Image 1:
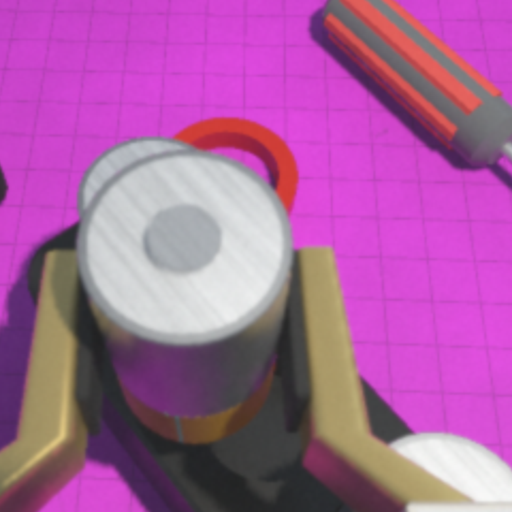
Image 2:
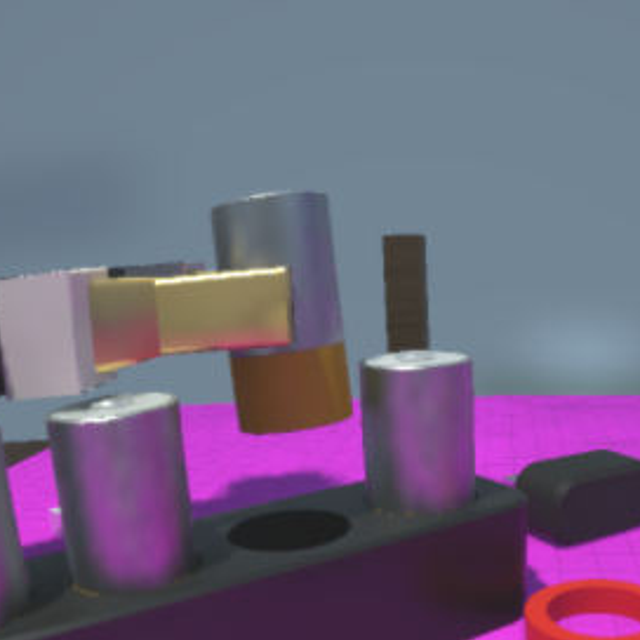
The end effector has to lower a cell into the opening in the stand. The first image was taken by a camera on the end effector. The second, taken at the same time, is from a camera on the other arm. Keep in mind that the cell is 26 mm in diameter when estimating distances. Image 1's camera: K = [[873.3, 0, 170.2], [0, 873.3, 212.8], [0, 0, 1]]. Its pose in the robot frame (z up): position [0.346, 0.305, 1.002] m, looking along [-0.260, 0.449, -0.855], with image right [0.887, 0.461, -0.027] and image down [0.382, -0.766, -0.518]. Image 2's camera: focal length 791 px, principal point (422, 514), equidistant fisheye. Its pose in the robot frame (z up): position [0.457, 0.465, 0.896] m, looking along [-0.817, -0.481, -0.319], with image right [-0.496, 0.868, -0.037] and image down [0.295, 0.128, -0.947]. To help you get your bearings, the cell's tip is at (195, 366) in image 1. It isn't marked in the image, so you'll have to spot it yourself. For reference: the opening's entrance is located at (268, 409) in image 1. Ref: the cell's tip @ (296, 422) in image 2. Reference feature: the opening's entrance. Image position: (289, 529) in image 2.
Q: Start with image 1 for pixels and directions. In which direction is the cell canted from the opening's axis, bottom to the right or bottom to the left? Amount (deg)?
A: right, 1 degree
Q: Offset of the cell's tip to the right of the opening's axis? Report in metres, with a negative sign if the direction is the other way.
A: -0.0137
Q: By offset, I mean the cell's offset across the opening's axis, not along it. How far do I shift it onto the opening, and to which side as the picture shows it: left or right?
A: 13.7 mm to the right
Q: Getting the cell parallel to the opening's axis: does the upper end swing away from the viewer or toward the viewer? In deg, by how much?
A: away, 4 degrees
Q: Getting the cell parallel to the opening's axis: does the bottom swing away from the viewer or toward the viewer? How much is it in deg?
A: toward, 4 degrees
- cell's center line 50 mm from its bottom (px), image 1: (184, 240)
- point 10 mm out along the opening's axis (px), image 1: (272, 391)
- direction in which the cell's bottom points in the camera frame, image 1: [0.05, 0.46, 0.89]
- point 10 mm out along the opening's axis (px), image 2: (284, 484)
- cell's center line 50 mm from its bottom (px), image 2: (268, 201)
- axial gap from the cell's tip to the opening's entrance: 0.0204 m
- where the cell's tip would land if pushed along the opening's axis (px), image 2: (303, 509)
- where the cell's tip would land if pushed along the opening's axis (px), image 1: (196, 406)
